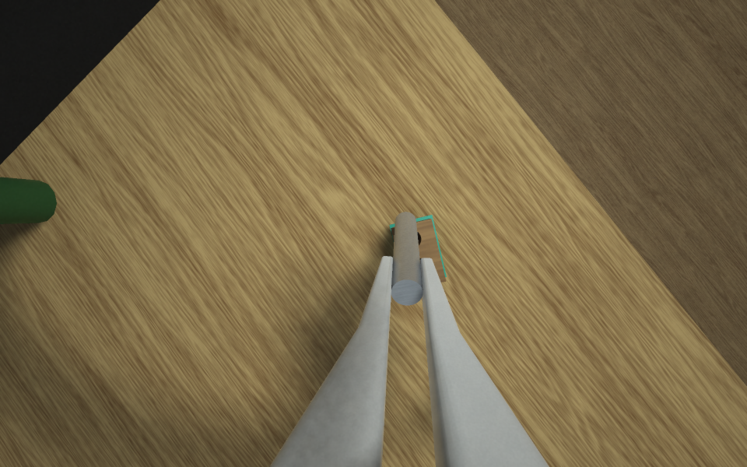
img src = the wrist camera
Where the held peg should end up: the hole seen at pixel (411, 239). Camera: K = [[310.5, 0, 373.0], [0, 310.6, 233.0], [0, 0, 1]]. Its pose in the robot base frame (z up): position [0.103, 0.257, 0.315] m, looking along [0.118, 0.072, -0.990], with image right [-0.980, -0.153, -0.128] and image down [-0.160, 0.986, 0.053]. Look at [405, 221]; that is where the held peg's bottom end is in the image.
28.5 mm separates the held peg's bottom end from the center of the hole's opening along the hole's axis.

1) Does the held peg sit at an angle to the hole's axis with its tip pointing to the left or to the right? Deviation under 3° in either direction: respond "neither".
neither
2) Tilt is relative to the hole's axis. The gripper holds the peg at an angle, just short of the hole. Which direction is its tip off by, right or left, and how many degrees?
Left, 1.9 degrees
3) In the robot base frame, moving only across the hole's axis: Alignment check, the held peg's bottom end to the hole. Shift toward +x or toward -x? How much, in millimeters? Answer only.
7 mm -x
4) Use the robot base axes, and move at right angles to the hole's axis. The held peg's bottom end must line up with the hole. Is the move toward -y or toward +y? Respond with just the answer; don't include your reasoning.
+y
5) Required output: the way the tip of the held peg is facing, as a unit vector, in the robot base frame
[0.09, -0.38, -0.92]
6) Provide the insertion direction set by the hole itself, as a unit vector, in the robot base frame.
[0.00, 0.00, -1.00]
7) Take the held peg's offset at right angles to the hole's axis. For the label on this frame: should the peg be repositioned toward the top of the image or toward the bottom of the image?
Bottom
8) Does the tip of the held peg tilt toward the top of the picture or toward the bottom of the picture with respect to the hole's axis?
up
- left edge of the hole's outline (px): [402, 239]
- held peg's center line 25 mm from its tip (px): [405, 235]
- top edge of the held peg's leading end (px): [405, 211]
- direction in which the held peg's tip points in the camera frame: [0.08, -0.44, 0.89]
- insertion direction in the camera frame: [0.13, -0.05, 0.99]
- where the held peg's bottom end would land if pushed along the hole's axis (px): [406, 221]
